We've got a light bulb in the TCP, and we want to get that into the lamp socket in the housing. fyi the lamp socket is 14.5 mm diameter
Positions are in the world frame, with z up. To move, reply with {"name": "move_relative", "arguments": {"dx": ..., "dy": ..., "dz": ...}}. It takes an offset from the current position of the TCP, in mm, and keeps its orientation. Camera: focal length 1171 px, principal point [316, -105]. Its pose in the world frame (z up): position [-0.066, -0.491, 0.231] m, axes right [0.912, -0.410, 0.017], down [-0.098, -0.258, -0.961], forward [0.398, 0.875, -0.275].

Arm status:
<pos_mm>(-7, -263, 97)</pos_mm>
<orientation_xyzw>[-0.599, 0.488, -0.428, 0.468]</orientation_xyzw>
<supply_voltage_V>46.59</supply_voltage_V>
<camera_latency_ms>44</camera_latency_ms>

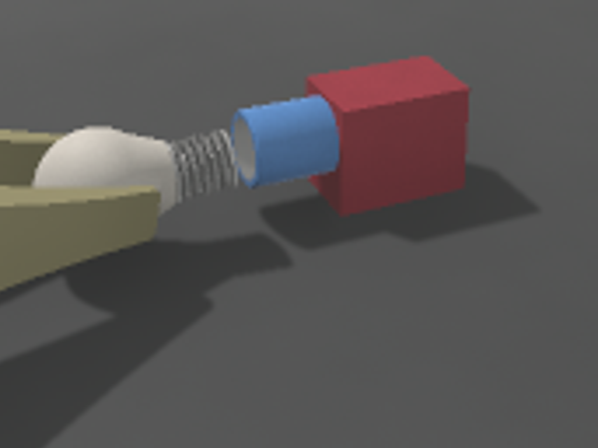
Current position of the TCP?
(-7, -263, 97)

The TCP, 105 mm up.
{"name": "move_relative", "arguments": {"dx": 0, "dy": 0, "dz": 105}}
